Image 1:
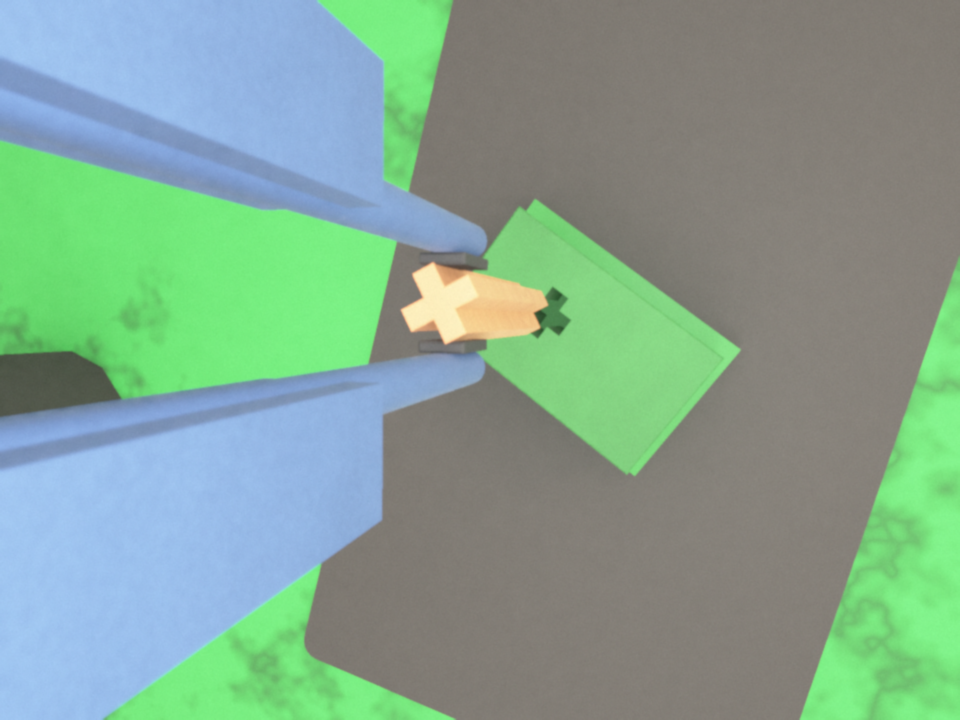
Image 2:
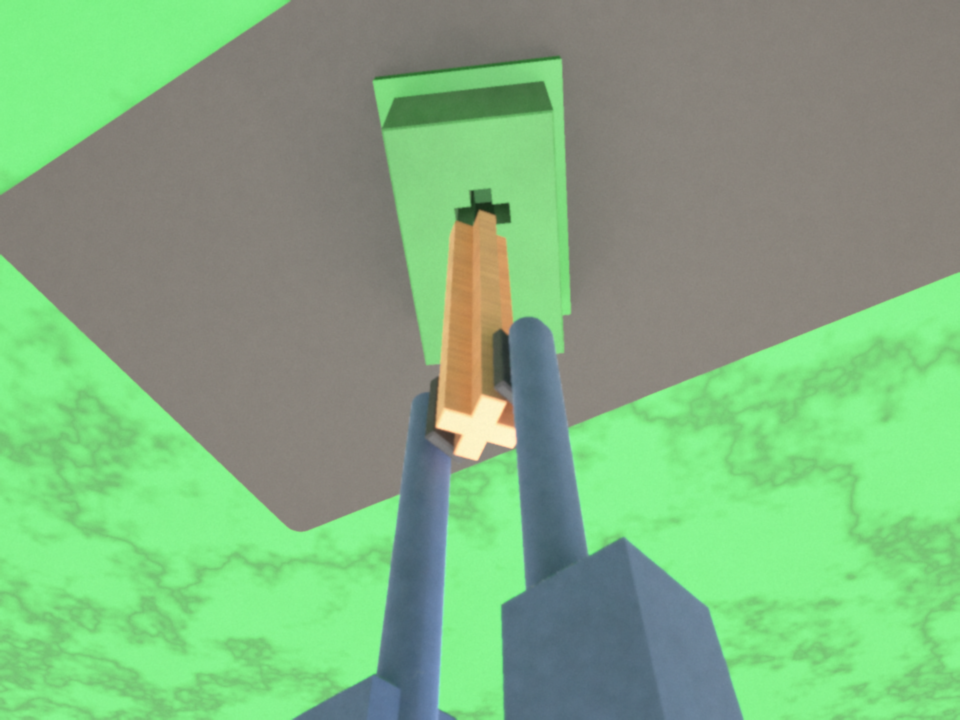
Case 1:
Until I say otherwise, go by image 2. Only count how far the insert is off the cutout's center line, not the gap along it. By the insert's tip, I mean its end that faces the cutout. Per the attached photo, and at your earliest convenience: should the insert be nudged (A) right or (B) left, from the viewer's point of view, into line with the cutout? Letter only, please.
A

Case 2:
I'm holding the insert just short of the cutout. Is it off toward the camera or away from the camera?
It's off toward the camera.

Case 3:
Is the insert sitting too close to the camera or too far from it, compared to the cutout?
Too close

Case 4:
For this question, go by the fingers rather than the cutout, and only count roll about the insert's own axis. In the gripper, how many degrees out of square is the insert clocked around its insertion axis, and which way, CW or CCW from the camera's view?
27° CCW

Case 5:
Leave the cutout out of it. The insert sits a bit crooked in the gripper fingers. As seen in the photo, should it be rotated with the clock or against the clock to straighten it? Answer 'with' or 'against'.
with

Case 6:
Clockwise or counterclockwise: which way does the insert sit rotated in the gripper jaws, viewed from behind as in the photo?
Counterclockwise

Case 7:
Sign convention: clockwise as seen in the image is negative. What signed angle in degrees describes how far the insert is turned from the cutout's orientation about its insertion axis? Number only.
-27

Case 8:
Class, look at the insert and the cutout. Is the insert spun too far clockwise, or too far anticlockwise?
clockwise
